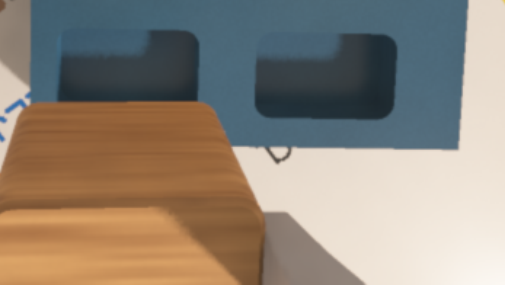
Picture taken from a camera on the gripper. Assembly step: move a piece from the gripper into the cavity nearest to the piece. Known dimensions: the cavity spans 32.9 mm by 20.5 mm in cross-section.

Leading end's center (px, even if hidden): [117, 159]
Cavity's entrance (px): [127, 72]
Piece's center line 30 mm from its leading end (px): [125, 282]
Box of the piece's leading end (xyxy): [21, 104, 213, 213]
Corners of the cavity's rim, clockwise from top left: [56, 27], [200, 30], [197, 117], [55, 114]
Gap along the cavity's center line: 43.5 mm
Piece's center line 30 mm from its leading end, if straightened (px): [111, 274]
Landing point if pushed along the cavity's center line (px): [121, 76]
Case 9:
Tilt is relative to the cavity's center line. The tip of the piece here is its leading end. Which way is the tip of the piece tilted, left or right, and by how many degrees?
Left, 3 degrees
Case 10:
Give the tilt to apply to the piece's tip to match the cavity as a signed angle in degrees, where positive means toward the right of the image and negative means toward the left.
+3°
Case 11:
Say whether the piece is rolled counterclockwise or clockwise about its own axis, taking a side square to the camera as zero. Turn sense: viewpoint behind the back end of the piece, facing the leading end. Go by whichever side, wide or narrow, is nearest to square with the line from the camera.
Clockwise
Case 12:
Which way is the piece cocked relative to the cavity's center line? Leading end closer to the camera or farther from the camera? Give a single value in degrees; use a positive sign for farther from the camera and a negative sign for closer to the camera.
-2
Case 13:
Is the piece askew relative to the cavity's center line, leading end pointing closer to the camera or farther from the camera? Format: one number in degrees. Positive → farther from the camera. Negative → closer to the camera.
-2
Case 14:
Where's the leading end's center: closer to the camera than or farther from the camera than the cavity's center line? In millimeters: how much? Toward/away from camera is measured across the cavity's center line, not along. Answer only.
Farther, 1.0 mm
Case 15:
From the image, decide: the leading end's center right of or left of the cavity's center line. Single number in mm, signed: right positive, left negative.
-1.4
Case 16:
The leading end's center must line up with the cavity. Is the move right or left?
Right
